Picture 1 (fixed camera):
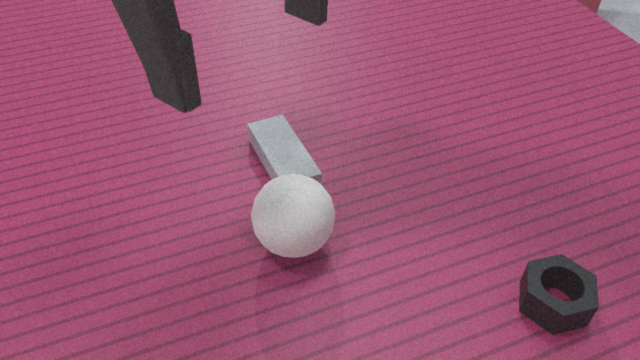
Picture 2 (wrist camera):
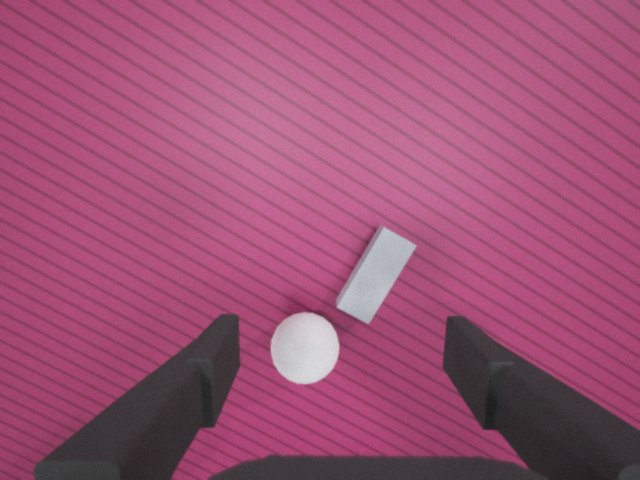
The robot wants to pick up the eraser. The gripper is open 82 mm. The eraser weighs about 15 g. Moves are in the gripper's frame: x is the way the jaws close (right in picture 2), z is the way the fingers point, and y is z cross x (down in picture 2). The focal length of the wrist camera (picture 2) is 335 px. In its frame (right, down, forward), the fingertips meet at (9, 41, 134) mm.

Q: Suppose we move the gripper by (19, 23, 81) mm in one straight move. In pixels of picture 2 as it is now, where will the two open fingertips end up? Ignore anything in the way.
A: (299, 314) and (425, 315)

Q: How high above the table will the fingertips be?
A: 12 mm

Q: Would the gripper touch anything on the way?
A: Yes

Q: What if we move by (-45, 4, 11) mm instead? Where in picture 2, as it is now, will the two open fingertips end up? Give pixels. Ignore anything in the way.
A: (143, 336) and (332, 338)

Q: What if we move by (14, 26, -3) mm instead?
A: (275, 404) and (477, 405)

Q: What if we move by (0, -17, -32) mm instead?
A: (213, 340) and (487, 342)
